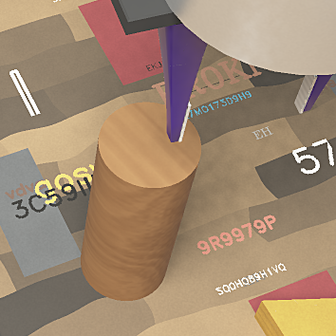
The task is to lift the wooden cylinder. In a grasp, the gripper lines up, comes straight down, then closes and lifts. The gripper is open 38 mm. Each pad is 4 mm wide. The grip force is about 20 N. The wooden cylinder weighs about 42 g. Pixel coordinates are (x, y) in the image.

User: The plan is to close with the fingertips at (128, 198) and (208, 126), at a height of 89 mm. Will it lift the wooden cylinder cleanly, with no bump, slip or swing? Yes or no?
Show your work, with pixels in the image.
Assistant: Way in: clear.
Between the pads: nothing. They close 7 mm short of it.
Answer: No
